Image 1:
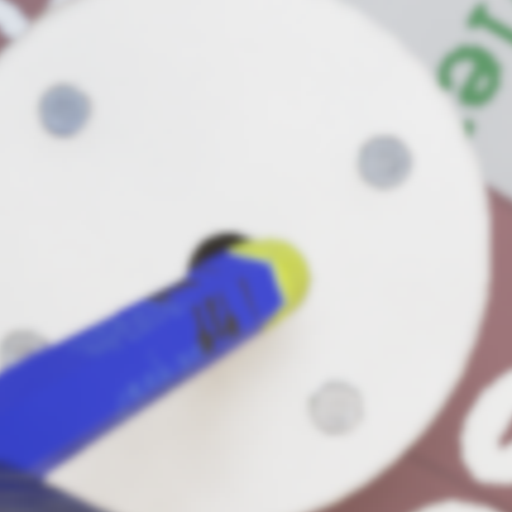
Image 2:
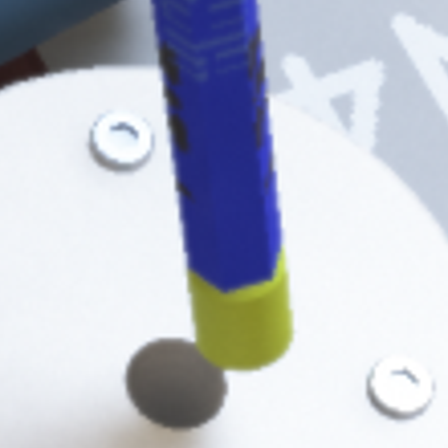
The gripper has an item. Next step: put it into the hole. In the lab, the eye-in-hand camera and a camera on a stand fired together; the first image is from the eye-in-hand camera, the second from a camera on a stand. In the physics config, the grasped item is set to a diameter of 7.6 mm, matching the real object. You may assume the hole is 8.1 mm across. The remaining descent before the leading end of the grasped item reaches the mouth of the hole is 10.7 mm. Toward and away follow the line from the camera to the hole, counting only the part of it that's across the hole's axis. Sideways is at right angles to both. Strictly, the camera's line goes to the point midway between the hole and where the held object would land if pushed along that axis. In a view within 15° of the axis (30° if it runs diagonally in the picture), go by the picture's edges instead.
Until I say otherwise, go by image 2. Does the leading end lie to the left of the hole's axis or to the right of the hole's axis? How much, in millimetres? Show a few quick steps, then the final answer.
Leading end at [244, 339], hole at [176, 383]
Gap along the axis ≈ 10.7 mm
Pushed straight in, it lands at [222, 398]
Its miss has a component of 49.1 px to the right
Scale that way ≈ 12.92 px/mm
Offset = 49.1 / 12.92 = 3.8 mm
=> 3.8 mm right
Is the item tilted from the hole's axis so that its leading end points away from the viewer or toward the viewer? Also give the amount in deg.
5° toward
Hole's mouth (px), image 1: [227, 272]
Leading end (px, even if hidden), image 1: [272, 276]
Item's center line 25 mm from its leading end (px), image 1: [202, 318]
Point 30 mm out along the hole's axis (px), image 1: [240, 325]
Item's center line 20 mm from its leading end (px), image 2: [226, 185]
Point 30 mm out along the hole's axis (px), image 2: [237, 210]
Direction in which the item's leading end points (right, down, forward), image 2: [0.24, 0.65, 0.72]
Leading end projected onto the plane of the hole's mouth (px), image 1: [267, 259]
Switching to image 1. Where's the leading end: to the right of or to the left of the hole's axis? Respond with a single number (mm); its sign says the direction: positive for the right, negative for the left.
+3.6
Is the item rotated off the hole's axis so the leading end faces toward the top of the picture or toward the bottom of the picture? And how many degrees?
0°
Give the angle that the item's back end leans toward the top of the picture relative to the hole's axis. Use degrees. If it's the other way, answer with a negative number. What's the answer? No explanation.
0
